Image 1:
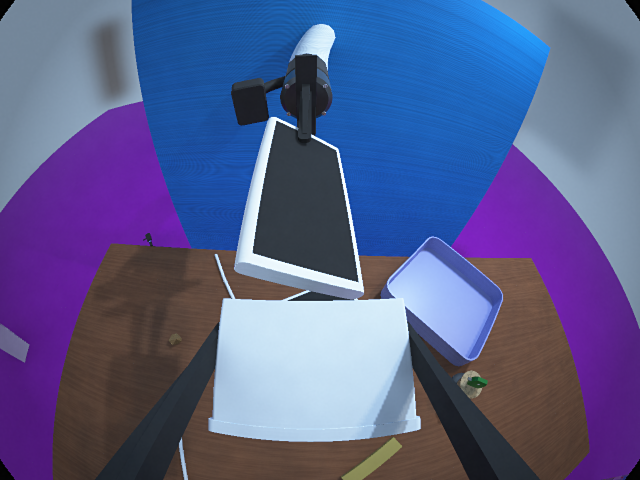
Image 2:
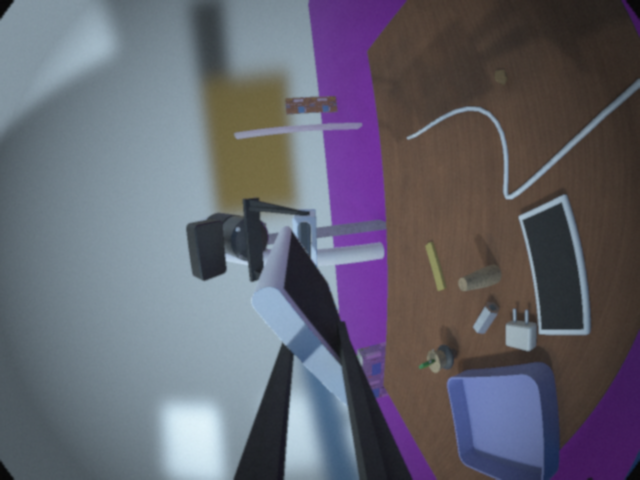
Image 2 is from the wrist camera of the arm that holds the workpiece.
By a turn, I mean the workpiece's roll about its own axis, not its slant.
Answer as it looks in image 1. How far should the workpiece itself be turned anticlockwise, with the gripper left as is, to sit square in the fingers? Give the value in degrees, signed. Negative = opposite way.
32

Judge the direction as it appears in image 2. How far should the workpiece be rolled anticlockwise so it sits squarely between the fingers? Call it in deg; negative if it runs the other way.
-32

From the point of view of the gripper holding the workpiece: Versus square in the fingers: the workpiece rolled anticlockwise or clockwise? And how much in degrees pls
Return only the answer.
32° anticlockwise
